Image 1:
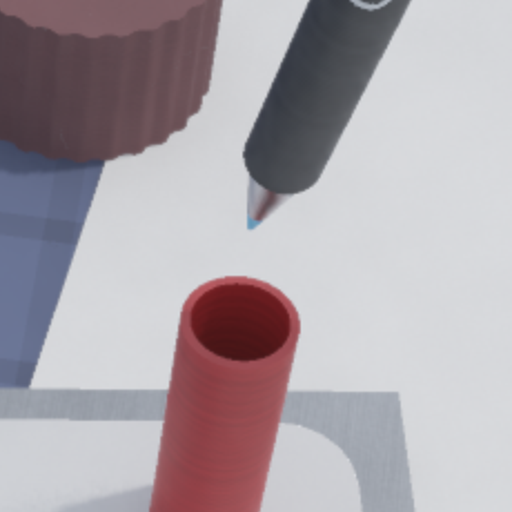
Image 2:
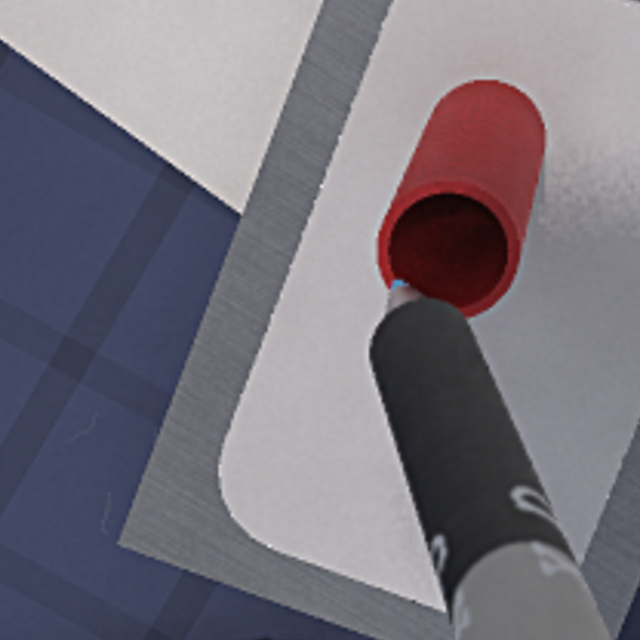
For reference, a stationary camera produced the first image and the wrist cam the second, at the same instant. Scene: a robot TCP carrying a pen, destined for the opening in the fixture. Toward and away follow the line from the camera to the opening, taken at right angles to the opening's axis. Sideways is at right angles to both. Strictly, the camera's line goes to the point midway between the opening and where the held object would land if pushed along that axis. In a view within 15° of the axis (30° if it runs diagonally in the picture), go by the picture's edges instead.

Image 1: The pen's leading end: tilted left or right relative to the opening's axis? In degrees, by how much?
left, 7°
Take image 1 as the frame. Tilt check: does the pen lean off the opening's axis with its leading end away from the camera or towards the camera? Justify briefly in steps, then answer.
Leading end at (250, 227)
30 mm back along its center line: (306, 109)
If it were straight, that would be at (282, 58)
The difference has a component of 40.5 px towards the camera
At about 6.15 px/mm, that's 40.5 / 6.15 = 6.6 mm
Its back end leans asin(6.6 / 30) = 13° that way, so its leading end points away from the camera
=> away
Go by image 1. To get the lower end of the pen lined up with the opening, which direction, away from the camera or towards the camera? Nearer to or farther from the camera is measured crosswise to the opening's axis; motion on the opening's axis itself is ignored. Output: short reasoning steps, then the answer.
Image 1: leading end at (250, 227), opening at (240, 321)
Image 2: leading end at (397, 284), opening at (448, 251)
Let g be the gap along the axis, d the offset away from image 1's camera, and s the offset to the right in image 1
s ≈ -1.0 mm
In image 1 it looks 12.1 mm out along the axis: 0.64 g + 0.77 d = 12.1
In image 2 it looks -3.9 mm across the axis (right is positive): -0.97 d + 0.26 s = -3.9
Solving: g = 14.4 mm, d = 3.8 mm
=> towards
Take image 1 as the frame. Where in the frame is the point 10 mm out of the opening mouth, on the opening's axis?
(249, 272)
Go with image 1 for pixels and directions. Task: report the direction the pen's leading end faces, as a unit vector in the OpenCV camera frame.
[-0.05, 0.35, 0.93]
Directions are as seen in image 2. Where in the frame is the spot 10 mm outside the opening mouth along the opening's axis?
(438, 281)
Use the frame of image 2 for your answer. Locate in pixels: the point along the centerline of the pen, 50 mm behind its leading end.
(476, 493)
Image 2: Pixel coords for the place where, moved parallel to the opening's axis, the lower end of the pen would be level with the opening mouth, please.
(414, 239)
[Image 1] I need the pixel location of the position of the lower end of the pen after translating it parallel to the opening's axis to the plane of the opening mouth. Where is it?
(237, 298)
